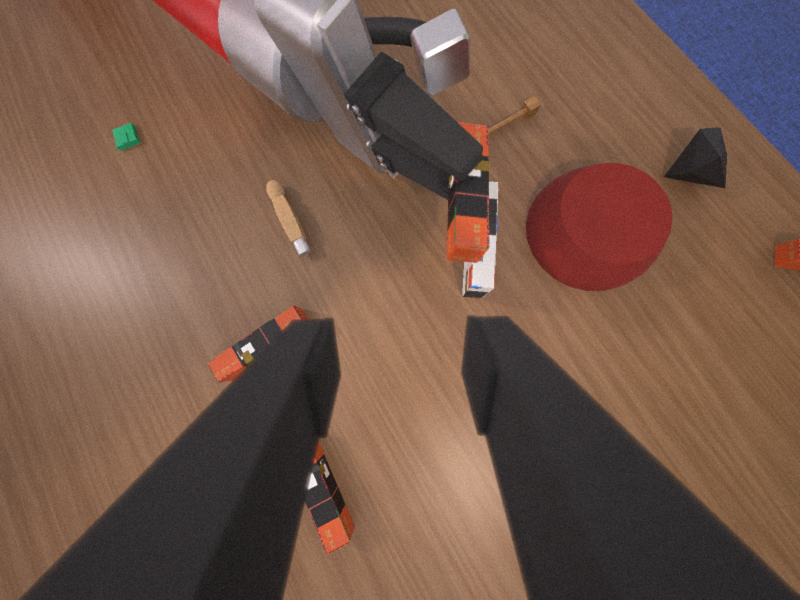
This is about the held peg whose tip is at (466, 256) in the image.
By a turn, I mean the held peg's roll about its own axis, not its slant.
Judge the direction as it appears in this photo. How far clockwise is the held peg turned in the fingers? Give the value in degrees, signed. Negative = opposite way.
17

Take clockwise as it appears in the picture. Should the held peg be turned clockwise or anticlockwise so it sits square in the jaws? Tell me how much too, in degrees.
Anticlockwise, 17°

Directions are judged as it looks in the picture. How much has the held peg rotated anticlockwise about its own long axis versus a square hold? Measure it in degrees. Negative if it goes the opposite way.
-17

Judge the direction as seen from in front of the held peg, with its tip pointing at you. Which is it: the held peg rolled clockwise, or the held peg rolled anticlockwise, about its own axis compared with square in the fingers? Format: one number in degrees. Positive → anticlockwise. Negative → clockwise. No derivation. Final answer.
-17
